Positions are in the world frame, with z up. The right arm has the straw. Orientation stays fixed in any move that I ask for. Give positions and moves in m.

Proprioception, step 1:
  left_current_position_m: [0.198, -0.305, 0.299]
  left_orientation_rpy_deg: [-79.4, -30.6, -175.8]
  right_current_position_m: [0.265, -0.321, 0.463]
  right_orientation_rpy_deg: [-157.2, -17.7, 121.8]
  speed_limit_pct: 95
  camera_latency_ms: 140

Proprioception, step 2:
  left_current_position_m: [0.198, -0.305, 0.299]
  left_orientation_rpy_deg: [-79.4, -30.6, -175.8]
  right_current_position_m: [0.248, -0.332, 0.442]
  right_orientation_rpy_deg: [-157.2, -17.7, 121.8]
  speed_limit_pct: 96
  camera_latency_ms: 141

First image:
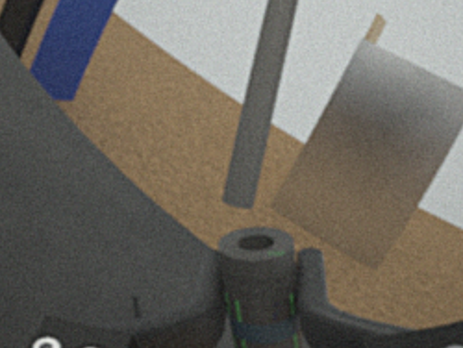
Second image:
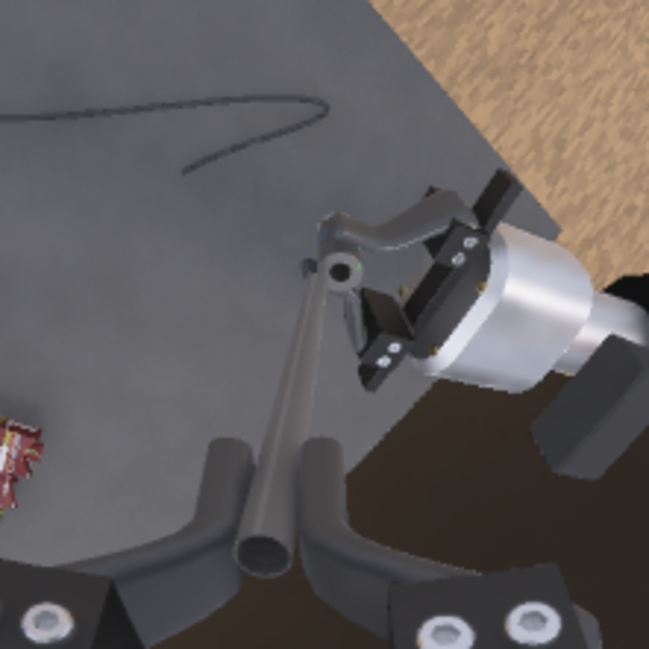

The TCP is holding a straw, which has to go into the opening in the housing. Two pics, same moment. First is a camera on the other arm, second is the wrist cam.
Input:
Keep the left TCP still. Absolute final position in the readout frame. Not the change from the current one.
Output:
[0.198, -0.305, 0.299]
